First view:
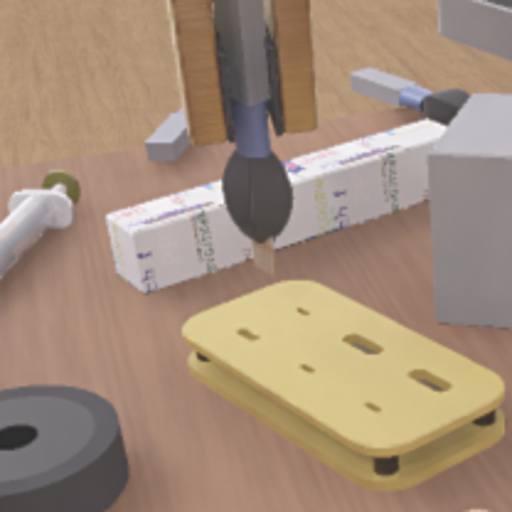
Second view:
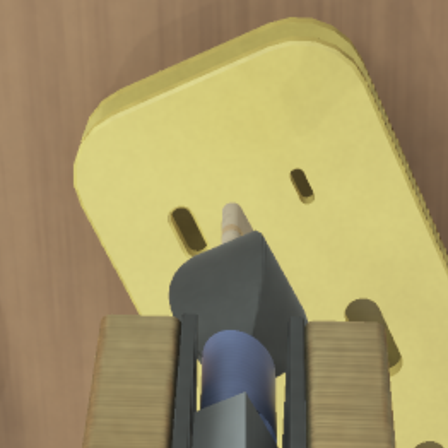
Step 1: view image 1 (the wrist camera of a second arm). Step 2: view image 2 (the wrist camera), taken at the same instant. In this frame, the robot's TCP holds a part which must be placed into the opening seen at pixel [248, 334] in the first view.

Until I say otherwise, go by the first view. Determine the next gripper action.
Tilt the part's back end 6° further from the camera, pivoting on its tip. Shift the part 5.5 mm to the left and 6.7 mm nearer to the camera. Then slide it straight in.

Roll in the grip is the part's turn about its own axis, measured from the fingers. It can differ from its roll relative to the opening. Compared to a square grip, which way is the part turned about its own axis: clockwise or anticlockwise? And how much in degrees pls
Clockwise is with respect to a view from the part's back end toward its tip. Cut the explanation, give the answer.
anticlockwise, 27°

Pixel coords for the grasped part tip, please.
(265, 267)

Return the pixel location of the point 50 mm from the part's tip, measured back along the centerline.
(241, 36)

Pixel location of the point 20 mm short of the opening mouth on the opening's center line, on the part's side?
(235, 247)

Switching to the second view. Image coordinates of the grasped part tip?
(240, 225)

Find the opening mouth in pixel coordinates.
(188, 233)

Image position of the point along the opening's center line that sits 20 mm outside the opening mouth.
(180, 308)

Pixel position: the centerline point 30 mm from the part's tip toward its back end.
(238, 383)

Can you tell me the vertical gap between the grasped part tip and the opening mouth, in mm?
11.7 mm

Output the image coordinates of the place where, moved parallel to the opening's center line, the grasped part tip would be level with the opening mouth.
(242, 185)

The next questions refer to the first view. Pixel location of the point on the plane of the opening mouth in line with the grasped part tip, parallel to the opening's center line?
(271, 317)
